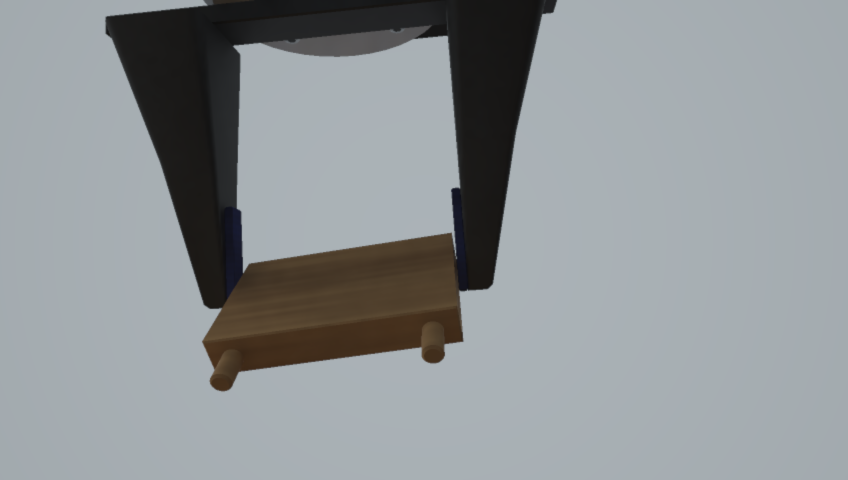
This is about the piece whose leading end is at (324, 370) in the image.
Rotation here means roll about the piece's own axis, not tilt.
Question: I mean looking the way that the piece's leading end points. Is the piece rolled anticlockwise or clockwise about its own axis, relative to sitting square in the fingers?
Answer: clockwise
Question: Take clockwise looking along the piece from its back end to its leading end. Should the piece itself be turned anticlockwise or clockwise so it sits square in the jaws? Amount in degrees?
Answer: anticlockwise, 4°
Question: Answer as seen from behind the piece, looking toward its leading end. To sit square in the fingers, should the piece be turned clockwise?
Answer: no
